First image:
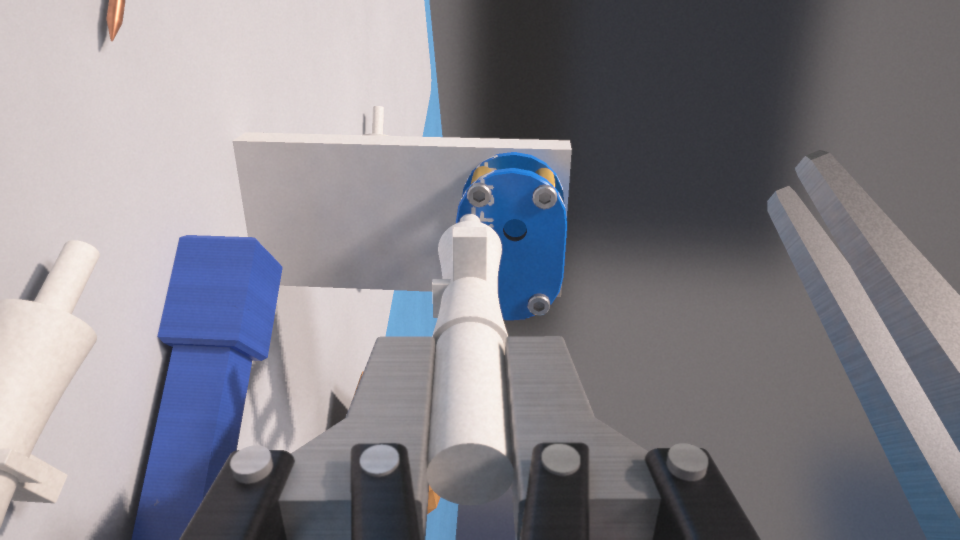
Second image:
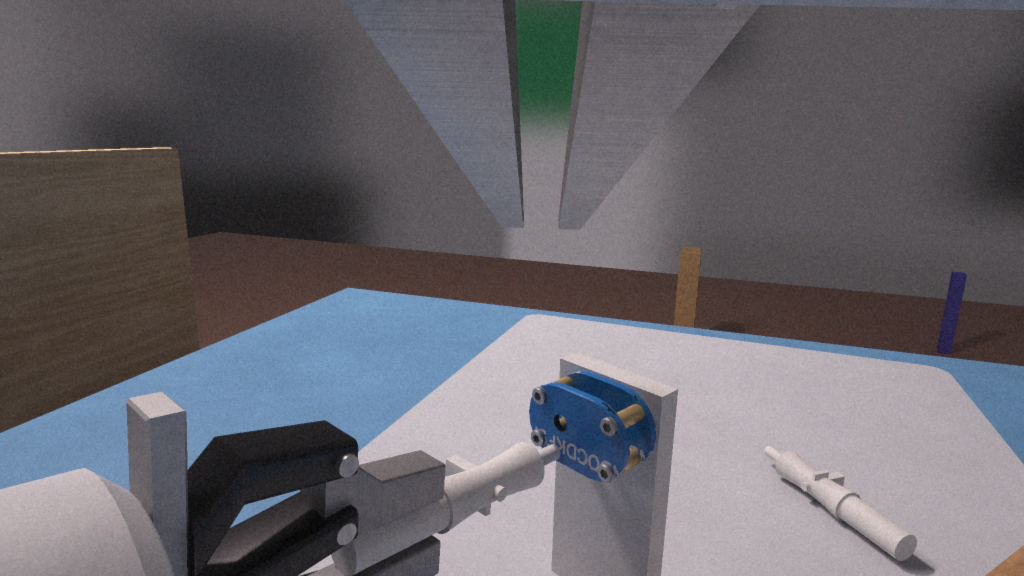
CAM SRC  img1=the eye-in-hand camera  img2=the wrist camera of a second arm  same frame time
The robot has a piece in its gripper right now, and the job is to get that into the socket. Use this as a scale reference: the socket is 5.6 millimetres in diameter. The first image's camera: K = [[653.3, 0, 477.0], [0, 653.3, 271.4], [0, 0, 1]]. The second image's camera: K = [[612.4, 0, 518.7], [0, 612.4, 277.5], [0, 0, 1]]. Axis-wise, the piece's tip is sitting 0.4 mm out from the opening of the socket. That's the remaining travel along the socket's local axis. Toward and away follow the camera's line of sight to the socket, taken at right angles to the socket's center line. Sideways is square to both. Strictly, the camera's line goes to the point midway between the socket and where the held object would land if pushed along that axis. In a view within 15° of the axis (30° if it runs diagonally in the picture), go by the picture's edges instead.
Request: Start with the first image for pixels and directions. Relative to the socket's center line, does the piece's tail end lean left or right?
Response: right
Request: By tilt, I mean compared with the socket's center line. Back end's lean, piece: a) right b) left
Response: a
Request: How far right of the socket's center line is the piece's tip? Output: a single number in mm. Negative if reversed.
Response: -10.5
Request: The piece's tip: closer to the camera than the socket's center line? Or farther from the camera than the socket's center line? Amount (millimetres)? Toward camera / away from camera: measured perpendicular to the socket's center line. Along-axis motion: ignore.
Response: 0.4 mm closer
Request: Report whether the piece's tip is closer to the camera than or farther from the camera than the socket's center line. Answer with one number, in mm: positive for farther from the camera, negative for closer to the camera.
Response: -0.4
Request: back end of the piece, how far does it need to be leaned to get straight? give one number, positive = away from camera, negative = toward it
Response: -3°
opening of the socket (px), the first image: (515, 230)
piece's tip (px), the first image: (469, 223)
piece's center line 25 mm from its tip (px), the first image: (470, 278)
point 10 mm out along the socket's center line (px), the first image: (513, 247)
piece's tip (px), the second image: (554, 451)
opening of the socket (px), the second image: (560, 423)
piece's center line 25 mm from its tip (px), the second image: (499, 477)
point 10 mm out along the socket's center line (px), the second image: (537, 433)
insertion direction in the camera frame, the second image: [0.72, -0.15, 0.68]
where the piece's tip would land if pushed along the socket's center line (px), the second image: (555, 451)
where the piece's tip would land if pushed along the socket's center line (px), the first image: (470, 222)
